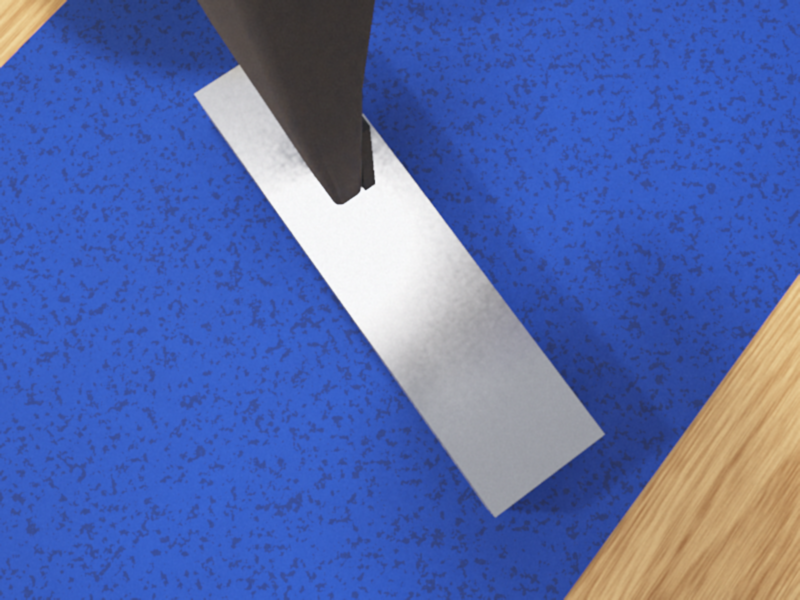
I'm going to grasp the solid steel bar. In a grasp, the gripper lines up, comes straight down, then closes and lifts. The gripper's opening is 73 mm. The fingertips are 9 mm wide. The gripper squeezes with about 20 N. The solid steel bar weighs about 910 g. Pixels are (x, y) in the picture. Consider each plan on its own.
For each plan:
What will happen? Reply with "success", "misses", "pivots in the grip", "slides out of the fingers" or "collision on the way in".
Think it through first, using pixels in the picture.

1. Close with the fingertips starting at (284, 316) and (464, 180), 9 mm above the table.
Way in: clear.
The fingers overlap it by 9 mm from their tips.
Width at the pads: 39 mm
Once gripped, the pads press on it head-on.
Weight: about 910 g
Center of mass: (390, 263), 7 mm horizontally from the middle of where it's gripped
The pads can hold that.
Answer: success

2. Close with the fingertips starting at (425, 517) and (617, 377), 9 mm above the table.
Way in: clear.
The fingers overlap it by 10 mm from their tips.
Width at the pads: 39 mm
Once gripped, the pads press on it head-on.
Weight: about 910 g
Center of mass: (390, 263), 70 mm horizontally from the middle of where it's gripped
That's more twist than the pads can resist.
Answer: pivots in the grip

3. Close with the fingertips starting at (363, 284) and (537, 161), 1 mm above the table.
Way in: a finger hits the solid steel bar at (362, 287).
Answer: collision on the way in

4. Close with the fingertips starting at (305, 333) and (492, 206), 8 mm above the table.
Way in: clear.
The fingers overlap it by 10 mm from their tips.
Width at the pads: 39 mm
Once gripped, the pads press on it head-on.
Weight: about 910 g
Center of mass: (390, 263), 3 mm horizontally from the middle of where it's gripped
The pads can hold that.
Answer: success

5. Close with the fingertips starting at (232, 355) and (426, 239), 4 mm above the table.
Way in: a finger hits the solid steel bar at (426, 214).
Answer: collision on the way in

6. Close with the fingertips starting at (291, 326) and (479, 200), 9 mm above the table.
Way in: clear.
The fingers overlap it by 10 mm from their tips.
Width at the pads: 39 mm
Once gripped, the pads press on it head-on.
Weight: about 910 g
Center of mass: (390, 263), 1 mm horizontally from the middle of where it's gripped
The pads can hold that.
Answer: success

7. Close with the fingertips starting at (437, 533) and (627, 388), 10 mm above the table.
Way in: clear.
The fingers overlap it by 8 mm from their tips.
Width at the pads: 39 mm
Once gripped, the pads press on it head-on.
Weight: about 910 g
Center of mass: (390, 263), 75 mm horizontally from the middle of where it's gripped
That's more twist than the pads can resist.
Answer: pivots in the grip

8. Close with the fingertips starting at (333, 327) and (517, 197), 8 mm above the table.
Way in: clear.
The fingers overlap it by 10 mm from their tips.
Width at the pads: 40 mm
Once gripped, the pads press on it head-on.
Weight: about 910 g
Center of mass: (390, 263), 6 mm horizontally from the middle of where it's gripped
The pads can hold that.
Answer: success
